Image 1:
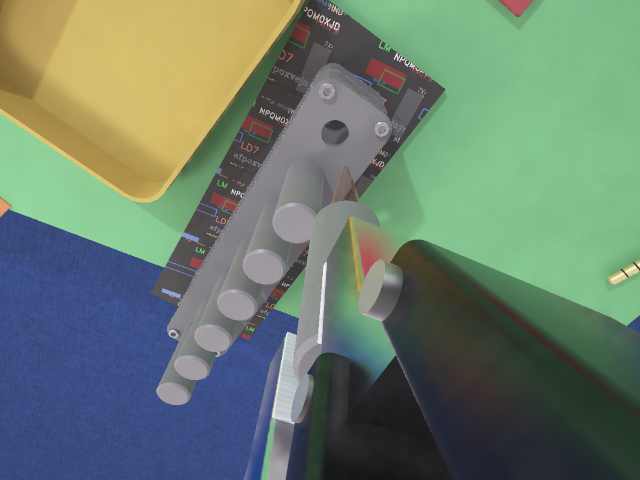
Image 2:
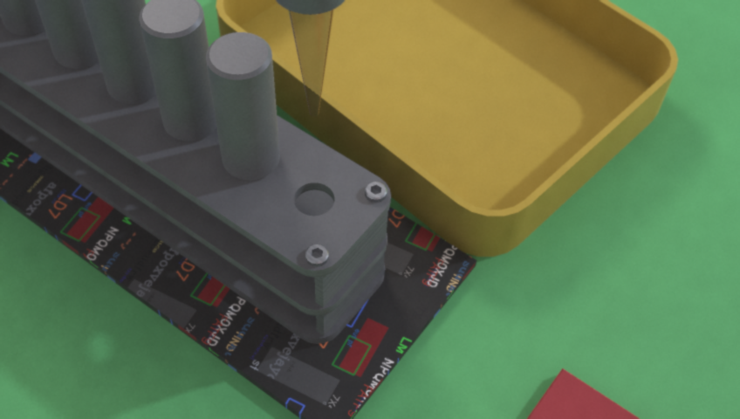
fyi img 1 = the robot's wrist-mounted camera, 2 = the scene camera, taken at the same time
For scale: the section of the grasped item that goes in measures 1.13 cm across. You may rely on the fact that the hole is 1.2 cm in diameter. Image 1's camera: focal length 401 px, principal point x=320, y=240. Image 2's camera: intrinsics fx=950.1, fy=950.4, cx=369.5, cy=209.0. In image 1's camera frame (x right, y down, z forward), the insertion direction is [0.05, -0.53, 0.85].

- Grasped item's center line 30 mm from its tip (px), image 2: x=311, y=26
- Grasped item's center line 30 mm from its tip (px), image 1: x=345, y=210
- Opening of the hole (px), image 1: x=334, y=133
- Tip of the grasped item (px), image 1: x=345, y=169
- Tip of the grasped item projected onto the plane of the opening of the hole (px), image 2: x=317, y=212
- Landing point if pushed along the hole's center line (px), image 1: x=345, y=131
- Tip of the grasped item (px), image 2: x=314, y=113
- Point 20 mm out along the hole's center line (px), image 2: x=312, y=156

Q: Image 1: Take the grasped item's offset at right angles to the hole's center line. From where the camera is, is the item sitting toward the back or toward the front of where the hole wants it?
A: front

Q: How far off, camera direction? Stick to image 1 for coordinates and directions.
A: 1.3 mm too close to the camera.
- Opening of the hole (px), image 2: x=314, y=199

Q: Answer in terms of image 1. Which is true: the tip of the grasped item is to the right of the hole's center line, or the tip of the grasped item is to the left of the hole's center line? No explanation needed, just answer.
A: Right
